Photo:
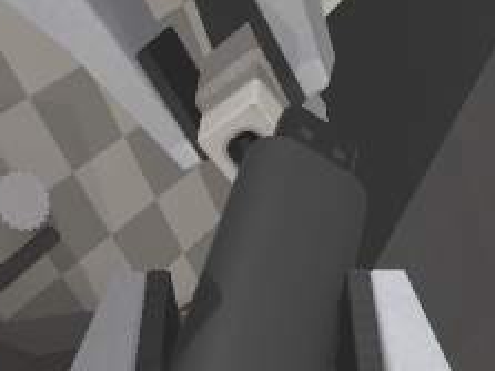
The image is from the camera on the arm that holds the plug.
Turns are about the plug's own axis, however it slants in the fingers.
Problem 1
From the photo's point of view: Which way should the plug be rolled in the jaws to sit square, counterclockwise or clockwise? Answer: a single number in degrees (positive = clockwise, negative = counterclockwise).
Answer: -27

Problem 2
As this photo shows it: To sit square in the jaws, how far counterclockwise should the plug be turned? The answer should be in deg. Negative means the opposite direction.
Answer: 27

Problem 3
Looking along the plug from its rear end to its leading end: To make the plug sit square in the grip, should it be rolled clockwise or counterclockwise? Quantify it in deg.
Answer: Counterclockwise, 27°

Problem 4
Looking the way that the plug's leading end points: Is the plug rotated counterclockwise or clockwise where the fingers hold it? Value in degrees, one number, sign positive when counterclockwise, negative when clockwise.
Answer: -27
